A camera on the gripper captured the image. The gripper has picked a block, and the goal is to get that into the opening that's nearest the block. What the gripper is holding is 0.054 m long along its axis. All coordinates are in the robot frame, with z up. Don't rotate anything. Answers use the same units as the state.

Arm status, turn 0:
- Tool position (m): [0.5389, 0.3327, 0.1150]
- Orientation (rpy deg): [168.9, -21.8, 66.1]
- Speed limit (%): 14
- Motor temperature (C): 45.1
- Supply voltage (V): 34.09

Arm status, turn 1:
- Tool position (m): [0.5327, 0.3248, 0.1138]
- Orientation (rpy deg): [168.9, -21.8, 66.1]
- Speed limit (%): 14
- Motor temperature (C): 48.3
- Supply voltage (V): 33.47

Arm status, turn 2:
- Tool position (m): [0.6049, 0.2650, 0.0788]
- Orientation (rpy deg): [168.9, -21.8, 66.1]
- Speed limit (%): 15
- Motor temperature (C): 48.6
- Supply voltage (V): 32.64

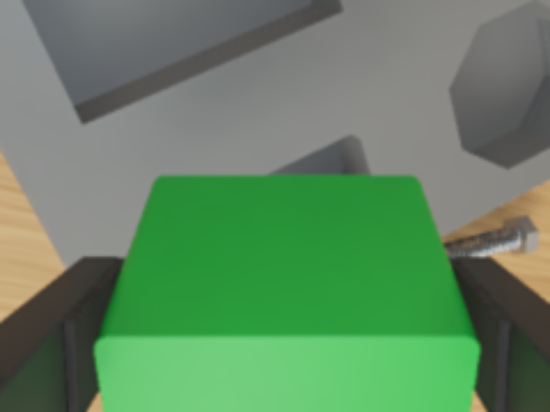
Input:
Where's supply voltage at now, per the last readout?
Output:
32.64 V

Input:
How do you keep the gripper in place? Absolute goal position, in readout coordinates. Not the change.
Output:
[0.6049, 0.2650, 0.0788]

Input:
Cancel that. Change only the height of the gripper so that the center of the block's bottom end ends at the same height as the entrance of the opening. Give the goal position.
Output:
[0.6049, 0.2650, 0.0476]
